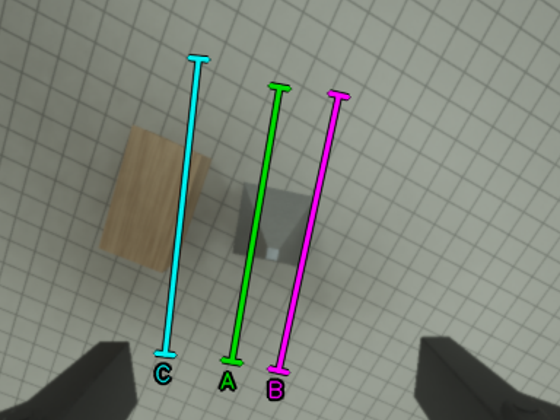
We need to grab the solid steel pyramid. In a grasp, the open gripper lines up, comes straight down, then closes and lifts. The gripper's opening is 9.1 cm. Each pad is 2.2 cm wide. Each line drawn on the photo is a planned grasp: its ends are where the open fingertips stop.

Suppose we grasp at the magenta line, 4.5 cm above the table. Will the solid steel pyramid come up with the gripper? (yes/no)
yes
